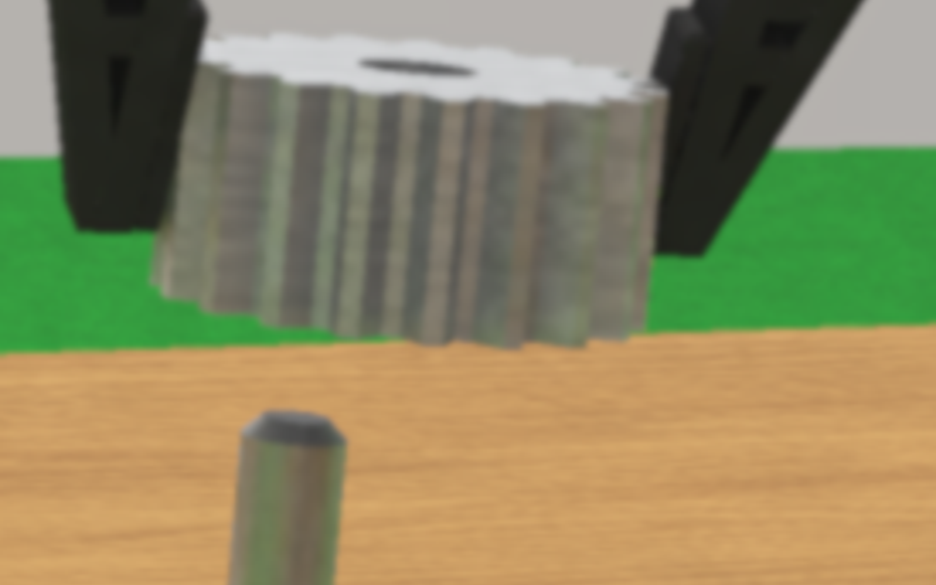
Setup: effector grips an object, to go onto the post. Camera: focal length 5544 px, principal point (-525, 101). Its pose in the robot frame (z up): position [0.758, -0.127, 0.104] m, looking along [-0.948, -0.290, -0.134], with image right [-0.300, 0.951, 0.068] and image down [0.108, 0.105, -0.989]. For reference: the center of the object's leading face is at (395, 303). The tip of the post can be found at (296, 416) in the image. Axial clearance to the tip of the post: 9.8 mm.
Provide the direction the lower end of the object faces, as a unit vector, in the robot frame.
[0.00, 0.00, -1.00]

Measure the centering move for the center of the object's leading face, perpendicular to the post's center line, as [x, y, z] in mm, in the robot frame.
[-3.3, -7.0, 0.0]

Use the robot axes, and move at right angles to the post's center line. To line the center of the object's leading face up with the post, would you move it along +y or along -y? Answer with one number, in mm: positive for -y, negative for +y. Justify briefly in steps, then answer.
Move right ≈ -6.5 mm, along [-0.14, 0.99, 0.00]
Move farther from the camera ≈ 4.2 mm, along [-0.99, -0.14, 0.00]
y: -6.5 × 0.99 + 4.2 × -0.14 = -7.0 mm
So: 7.0
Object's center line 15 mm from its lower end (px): (414, 100)
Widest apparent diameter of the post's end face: 68 px
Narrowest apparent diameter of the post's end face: 12 px
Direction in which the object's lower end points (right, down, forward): [-0.07, 0.99, 0.13]
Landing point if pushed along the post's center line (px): (383, 435)
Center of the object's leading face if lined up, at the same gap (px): (307, 286)
